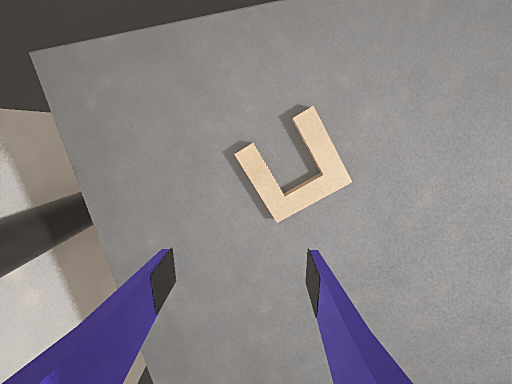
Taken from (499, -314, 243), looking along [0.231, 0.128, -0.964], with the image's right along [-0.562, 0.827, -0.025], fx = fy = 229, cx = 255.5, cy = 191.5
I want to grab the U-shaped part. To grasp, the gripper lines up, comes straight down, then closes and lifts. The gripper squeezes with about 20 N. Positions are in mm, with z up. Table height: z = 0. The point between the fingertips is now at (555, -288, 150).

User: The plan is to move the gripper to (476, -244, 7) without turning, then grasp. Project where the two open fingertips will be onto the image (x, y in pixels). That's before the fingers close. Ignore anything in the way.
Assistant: (301, 150) and (362, 149)

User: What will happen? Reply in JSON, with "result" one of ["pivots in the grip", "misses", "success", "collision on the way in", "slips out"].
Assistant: {"result": "success"}

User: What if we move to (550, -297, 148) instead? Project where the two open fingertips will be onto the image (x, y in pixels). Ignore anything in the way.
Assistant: (163, 244) and (295, 245)

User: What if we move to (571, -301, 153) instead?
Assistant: (130, 278) and (262, 280)

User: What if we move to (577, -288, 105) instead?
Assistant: (183, 250) and (273, 251)

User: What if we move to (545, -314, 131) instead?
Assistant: (151, 205) and (268, 205)

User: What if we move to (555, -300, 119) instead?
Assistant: (176, 223) and (279, 224)

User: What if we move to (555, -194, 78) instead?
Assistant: (306, 272) and (381, 272)

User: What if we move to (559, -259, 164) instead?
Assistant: (215, 324) and (359, 326)

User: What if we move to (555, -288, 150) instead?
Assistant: (174, 265) and (305, 266)
